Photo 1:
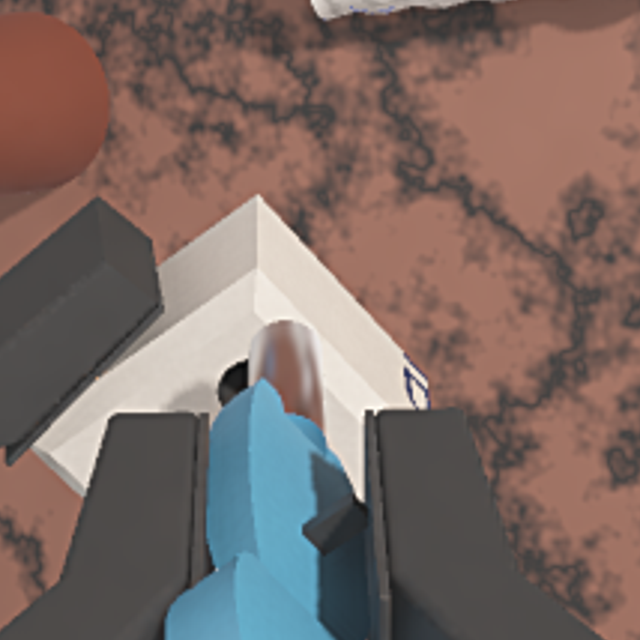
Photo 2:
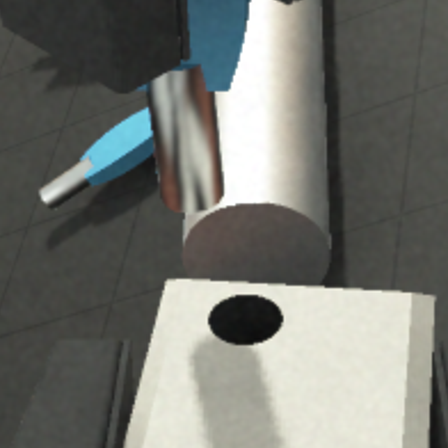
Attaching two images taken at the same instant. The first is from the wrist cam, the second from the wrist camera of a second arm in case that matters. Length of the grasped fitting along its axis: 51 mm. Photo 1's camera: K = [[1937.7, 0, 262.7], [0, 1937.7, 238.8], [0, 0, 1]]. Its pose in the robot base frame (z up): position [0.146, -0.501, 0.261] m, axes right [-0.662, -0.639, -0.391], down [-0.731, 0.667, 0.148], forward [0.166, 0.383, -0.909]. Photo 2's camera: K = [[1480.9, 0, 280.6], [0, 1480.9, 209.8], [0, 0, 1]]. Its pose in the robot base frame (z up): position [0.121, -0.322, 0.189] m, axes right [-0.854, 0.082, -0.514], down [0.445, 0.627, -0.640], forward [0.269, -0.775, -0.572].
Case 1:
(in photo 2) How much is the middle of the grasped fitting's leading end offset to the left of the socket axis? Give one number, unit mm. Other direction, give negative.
4.3
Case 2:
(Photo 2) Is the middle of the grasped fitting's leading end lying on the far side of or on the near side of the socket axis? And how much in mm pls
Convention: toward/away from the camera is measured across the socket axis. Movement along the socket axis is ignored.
8.9 mm to the far side
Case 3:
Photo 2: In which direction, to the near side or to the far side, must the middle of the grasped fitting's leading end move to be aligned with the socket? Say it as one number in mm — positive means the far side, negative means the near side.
-8.9
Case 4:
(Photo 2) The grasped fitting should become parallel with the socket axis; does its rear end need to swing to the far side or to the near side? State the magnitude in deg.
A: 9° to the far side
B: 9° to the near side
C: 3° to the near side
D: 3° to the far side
C
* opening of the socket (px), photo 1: (256, 391)
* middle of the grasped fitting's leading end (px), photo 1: (285, 351)
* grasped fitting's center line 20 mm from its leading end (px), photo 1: (287, 480)
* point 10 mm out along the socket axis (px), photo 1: (255, 456)
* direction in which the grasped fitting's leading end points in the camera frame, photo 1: [0.00, -0.43, 0.90]
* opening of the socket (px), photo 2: (245, 319)
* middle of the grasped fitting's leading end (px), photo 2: (193, 194)
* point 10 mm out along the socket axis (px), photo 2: (242, 237)
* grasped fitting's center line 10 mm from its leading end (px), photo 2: (182, 105)
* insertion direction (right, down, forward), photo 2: [0.02, 0.78, 0.62]
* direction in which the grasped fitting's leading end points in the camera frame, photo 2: [0.06, 0.81, 0.59]
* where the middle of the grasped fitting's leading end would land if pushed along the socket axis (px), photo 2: (197, 260)
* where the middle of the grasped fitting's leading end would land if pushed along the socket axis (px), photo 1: (284, 300)
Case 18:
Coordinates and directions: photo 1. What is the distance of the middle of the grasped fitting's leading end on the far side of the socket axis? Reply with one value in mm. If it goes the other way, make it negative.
-9.6
